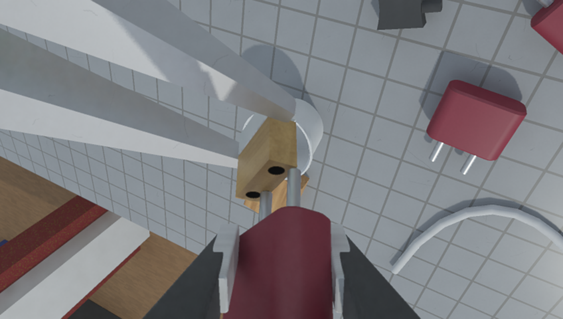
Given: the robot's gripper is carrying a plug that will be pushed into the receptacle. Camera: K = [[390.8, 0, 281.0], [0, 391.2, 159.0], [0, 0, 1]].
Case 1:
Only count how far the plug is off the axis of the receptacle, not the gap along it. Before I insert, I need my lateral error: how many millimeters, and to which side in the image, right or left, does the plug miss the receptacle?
5.3 mm, right

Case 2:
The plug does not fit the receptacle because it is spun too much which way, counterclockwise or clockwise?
clockwise

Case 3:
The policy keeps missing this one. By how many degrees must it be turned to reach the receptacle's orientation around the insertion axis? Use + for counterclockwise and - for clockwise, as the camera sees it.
3.2°

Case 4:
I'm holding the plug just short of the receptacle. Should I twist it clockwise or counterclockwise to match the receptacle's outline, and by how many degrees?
Counterclockwise, 3.2 degrees.

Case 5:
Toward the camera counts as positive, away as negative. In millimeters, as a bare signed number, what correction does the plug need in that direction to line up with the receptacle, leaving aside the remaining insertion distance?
-2.1

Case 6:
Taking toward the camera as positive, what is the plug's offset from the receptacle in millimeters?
2.1 mm

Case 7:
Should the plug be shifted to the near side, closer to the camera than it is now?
No

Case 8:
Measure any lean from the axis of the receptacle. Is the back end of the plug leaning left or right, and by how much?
Left, 2.4°

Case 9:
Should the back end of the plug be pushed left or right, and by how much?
Right, 2.4°

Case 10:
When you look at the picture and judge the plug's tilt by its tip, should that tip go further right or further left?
The tip should go further left.

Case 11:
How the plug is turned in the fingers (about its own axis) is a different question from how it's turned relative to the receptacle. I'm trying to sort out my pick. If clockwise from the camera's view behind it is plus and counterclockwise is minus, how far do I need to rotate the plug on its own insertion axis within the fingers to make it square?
-29.8°

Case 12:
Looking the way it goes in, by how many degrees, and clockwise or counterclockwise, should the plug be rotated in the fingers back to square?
It should be rotated 29.8° counterclockwise back to square.
